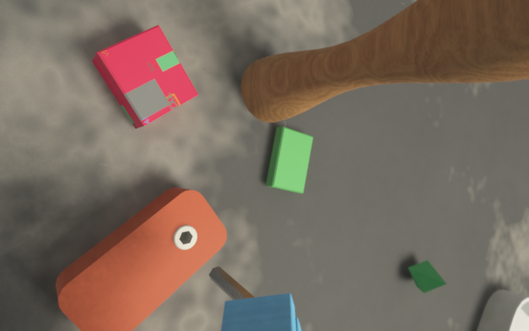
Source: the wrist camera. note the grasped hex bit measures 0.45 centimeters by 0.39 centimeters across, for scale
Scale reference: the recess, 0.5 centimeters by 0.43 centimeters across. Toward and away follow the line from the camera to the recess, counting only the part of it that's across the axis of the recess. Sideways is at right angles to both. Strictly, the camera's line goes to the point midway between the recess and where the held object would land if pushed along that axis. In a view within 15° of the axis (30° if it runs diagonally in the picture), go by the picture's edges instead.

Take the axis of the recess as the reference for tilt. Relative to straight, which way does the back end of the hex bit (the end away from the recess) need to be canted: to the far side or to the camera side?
Camera side
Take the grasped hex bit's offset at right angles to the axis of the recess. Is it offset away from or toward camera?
Away
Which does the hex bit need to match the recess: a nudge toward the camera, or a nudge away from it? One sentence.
It needs a nudge toward the camera.
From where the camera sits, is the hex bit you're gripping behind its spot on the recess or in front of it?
Behind
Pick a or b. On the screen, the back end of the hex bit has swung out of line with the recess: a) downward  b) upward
a
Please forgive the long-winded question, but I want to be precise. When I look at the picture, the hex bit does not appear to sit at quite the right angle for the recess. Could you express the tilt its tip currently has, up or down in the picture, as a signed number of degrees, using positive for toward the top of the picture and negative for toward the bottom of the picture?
+8.3°
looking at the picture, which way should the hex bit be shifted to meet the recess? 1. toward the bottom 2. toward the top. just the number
2
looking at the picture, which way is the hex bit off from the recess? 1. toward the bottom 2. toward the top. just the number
1
